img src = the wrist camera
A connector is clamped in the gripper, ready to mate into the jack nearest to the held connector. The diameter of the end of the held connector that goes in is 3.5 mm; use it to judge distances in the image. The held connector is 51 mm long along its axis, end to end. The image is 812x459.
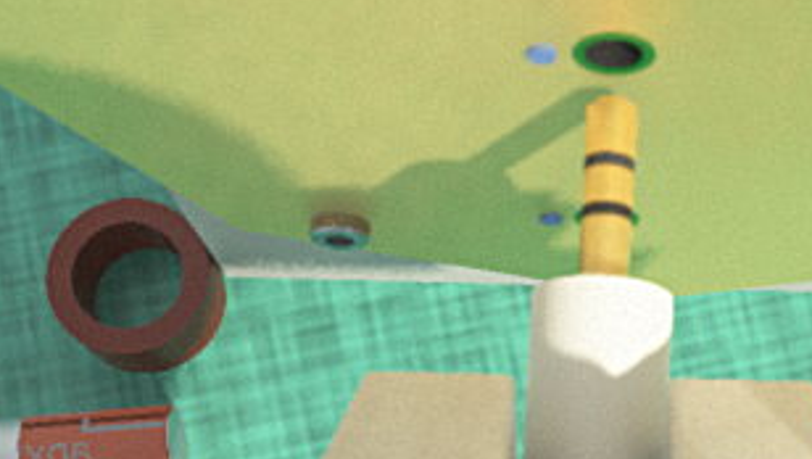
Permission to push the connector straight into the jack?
Not yet. Tilt the connector's rear end 3.1° to the near side, pivoting on its tip. Move the connector 4.4 mm to the near side. Then guide it straight in.
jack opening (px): (613,53)
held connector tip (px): (612,103)
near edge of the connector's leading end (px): (612,95)
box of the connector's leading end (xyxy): [595, 95, 629, 110]
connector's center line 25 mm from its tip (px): (594,454)
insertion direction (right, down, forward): [0.02, -0.99, 0.16]
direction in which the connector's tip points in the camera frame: [0.05, -0.99, 0.11]
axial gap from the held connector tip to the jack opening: 1.3 mm
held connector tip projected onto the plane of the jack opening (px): (613,85)
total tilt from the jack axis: 3.5°
